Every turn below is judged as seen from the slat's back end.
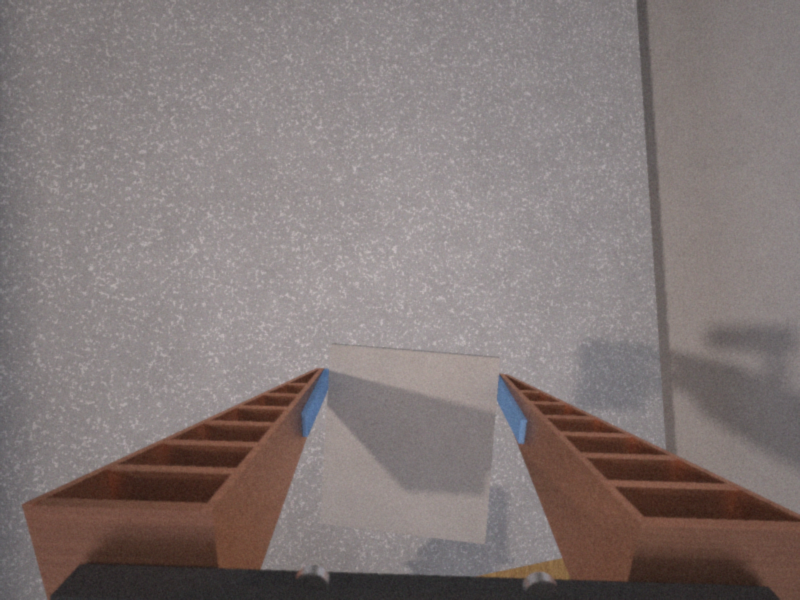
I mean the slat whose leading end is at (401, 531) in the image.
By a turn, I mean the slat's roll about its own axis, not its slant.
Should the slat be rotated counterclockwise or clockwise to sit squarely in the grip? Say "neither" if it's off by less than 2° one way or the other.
counterclockwise
